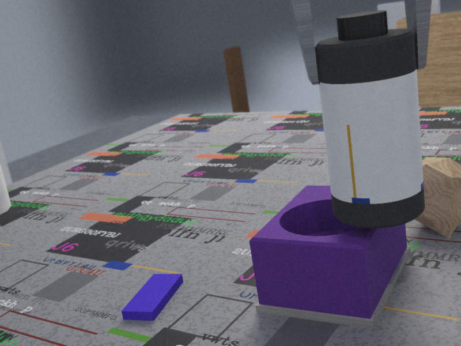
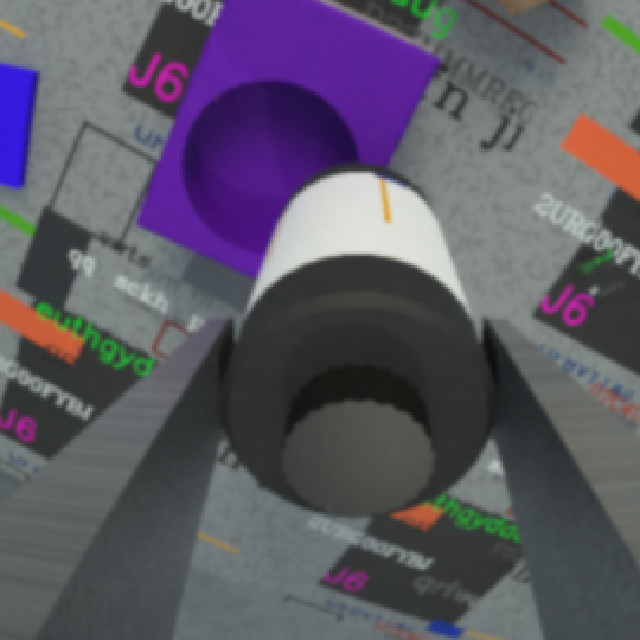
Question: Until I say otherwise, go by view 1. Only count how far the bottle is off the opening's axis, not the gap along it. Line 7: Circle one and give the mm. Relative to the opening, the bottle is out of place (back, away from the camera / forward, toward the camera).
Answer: Forward, toward the camera, 18.7 mm
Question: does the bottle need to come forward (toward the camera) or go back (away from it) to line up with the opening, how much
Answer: back, 18.7 mm
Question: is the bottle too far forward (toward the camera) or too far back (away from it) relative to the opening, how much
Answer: too far forward, 18.7 mm
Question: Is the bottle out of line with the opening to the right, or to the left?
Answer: right
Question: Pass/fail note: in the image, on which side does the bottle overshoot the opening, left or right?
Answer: Right
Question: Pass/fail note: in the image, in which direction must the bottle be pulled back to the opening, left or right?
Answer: Left
